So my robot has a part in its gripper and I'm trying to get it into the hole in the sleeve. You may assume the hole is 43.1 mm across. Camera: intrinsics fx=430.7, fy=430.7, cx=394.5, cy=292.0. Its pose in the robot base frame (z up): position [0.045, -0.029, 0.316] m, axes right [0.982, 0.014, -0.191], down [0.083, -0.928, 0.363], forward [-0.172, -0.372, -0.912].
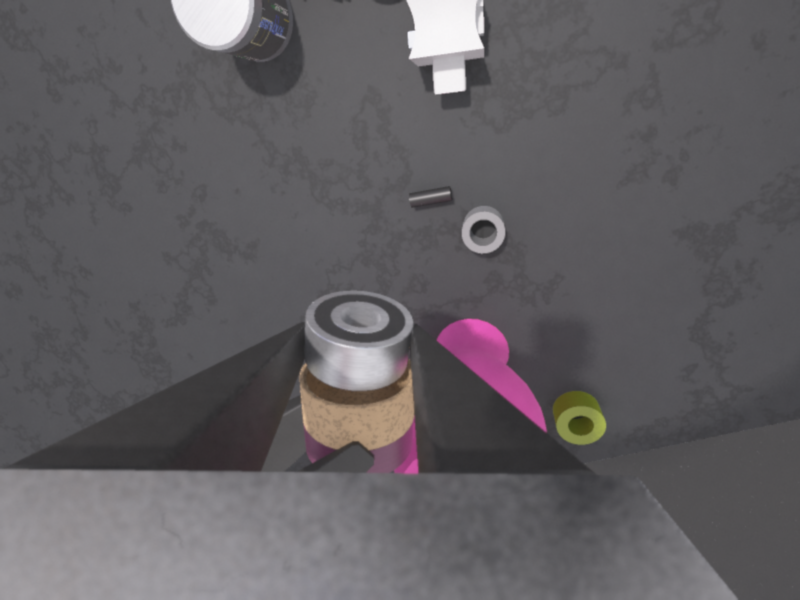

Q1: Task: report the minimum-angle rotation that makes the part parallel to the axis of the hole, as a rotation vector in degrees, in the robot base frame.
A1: [-4, 0, 7]
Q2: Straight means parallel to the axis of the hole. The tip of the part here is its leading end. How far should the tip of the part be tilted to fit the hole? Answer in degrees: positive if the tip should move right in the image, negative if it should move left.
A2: +6°
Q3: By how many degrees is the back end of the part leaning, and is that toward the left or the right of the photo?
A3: 6°, toward the right.
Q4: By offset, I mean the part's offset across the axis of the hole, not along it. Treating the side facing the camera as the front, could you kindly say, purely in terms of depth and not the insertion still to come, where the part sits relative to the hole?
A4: Behind it
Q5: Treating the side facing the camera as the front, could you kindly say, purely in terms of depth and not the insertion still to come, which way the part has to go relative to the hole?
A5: Toward the front
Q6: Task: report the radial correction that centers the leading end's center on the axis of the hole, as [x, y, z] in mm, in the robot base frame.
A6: [1.1, 0.0, 2.1]
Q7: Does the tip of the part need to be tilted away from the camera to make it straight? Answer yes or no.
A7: no
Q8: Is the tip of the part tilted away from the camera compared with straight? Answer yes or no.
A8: yes
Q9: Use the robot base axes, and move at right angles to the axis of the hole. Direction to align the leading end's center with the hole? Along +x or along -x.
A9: +x
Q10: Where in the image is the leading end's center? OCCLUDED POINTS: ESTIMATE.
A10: (356, 355)
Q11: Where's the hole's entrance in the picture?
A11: (358, 371)
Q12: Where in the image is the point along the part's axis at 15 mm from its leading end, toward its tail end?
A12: (359, 326)
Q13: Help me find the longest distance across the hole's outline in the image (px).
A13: 103 px
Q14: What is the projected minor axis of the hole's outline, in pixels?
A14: 57 px
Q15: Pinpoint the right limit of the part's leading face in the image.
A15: (406, 357)
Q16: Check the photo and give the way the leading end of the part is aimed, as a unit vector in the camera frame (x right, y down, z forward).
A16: [-0.12, 0.87, 0.47]
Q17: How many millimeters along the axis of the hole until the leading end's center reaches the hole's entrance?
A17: 6 mm
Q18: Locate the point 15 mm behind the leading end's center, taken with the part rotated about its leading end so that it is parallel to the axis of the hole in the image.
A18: (355, 324)
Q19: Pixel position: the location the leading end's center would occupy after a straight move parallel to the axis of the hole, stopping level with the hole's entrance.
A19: (356, 368)
